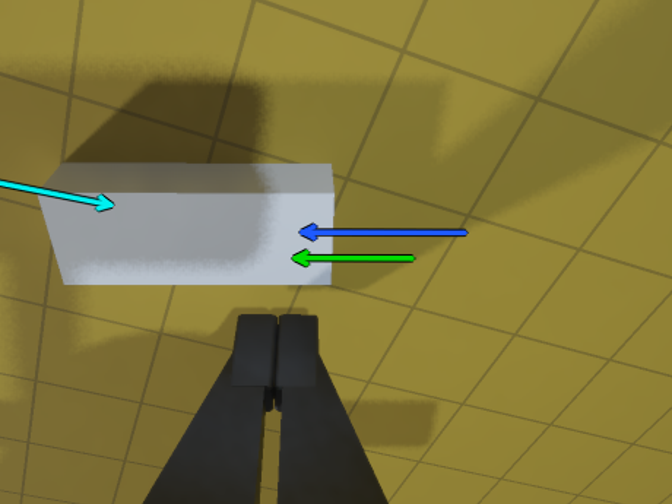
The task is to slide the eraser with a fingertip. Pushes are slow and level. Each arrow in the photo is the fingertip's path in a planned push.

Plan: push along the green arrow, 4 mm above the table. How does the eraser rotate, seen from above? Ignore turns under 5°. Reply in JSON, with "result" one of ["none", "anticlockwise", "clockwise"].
{"result": "clockwise"}
